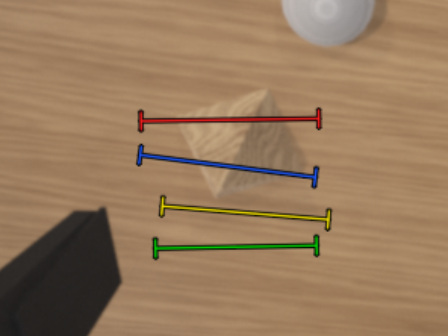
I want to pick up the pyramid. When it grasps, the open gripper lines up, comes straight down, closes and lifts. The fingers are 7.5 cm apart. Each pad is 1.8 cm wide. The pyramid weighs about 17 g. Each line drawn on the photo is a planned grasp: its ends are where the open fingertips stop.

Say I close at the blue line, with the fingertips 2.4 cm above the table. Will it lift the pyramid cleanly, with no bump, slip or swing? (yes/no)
no
